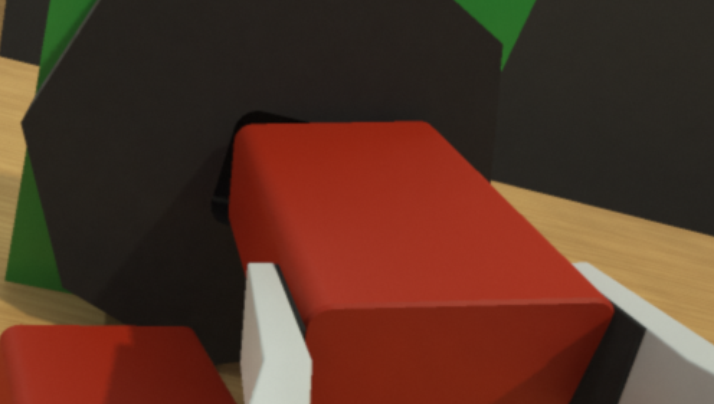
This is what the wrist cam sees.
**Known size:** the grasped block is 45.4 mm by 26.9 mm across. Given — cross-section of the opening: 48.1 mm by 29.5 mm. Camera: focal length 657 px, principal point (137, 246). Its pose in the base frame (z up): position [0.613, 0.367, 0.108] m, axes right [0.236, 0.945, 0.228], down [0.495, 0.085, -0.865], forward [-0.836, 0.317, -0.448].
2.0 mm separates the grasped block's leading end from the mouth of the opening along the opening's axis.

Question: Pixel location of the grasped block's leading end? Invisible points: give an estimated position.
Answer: (327, 175)
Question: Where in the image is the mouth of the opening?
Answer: (318, 187)
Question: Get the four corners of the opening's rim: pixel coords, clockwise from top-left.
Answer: (240, 106), (436, 151), (386, 259), (205, 220)
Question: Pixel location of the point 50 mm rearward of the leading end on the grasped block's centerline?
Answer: (405, 308)
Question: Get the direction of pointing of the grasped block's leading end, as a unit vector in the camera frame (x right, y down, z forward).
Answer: [-0.03, -0.55, 0.83]
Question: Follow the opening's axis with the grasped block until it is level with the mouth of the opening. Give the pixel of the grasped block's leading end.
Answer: (324, 172)
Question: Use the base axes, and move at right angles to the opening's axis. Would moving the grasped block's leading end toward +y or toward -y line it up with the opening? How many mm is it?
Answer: -y, 0.3 mm
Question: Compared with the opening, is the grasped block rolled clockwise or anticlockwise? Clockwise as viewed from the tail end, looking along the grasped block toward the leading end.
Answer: anticlockwise
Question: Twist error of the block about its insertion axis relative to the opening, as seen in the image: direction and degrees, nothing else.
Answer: counterclockwise 14°
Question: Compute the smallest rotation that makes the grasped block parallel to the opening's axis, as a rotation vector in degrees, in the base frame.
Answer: [-1, -5, -3]
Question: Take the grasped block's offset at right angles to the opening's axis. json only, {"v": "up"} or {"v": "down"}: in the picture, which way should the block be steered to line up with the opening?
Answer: {"v": "down"}
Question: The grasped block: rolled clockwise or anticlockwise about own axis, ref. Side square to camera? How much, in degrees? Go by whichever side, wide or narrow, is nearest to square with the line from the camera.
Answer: clockwise, 34°
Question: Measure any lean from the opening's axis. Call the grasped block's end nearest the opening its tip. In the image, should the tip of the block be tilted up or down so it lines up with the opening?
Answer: down
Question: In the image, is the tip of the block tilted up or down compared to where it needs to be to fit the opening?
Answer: up
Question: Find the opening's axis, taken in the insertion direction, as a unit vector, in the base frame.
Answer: [-0.97, 0.24, 0.00]
